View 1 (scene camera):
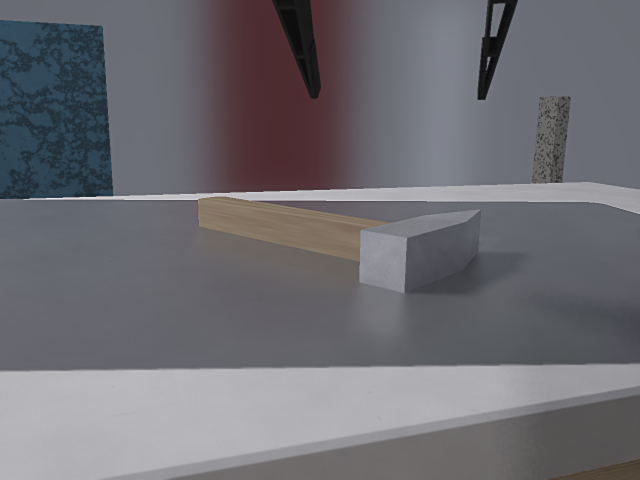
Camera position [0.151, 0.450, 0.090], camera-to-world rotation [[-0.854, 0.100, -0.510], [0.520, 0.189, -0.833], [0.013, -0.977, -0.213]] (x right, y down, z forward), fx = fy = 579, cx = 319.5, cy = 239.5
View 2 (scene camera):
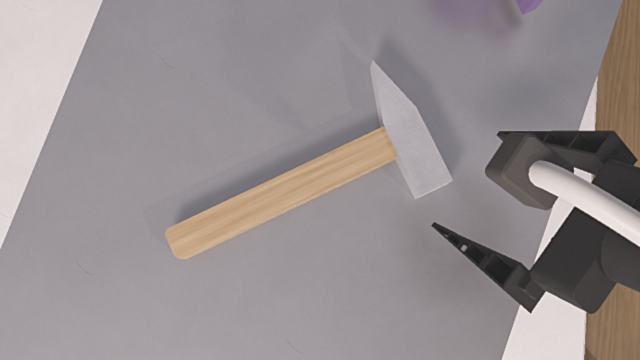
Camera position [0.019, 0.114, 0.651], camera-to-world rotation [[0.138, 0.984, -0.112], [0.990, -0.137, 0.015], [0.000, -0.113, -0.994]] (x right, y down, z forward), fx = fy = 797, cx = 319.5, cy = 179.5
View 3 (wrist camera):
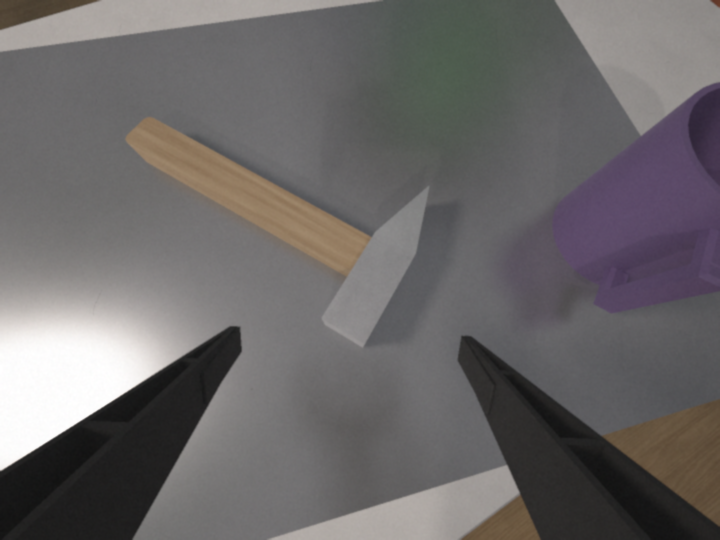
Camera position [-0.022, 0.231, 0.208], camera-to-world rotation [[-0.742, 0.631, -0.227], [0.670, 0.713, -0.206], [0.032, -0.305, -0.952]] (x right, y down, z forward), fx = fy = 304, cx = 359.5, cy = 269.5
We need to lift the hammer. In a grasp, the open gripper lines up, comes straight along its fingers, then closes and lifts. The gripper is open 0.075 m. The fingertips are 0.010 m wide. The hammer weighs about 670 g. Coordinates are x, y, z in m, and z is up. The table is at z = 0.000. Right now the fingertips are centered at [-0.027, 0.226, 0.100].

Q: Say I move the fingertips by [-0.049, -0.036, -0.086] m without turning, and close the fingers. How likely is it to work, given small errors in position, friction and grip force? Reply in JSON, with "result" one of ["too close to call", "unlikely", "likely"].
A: {"result": "too close to call"}

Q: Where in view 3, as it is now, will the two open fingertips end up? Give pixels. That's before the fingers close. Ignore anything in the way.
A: [314, 260] and [424, 265]
